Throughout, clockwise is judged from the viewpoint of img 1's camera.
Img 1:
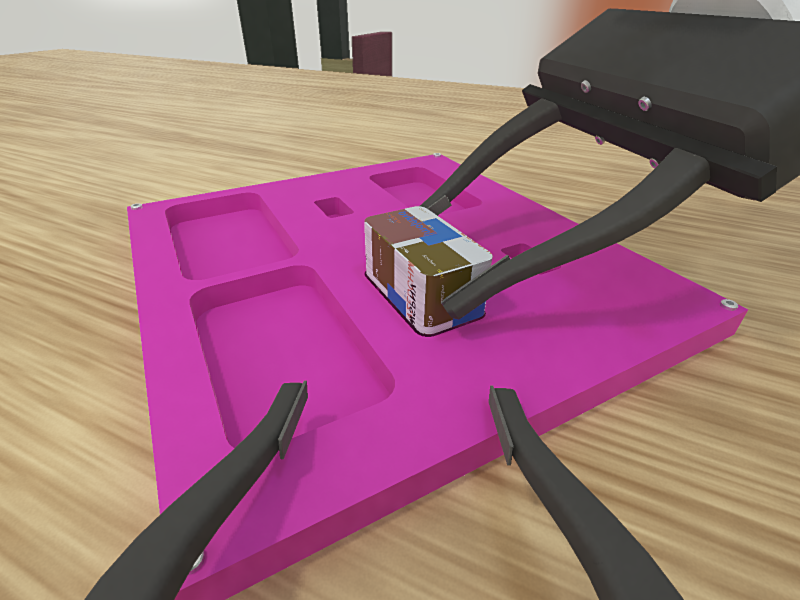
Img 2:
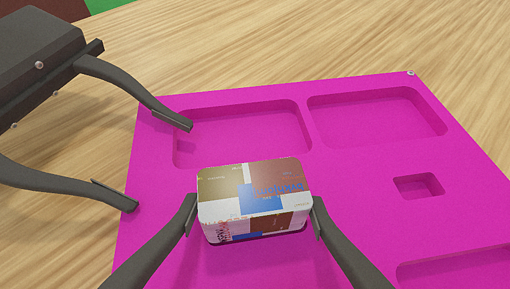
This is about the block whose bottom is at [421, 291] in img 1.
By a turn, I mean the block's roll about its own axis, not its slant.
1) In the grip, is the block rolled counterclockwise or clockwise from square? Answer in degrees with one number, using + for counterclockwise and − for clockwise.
+11
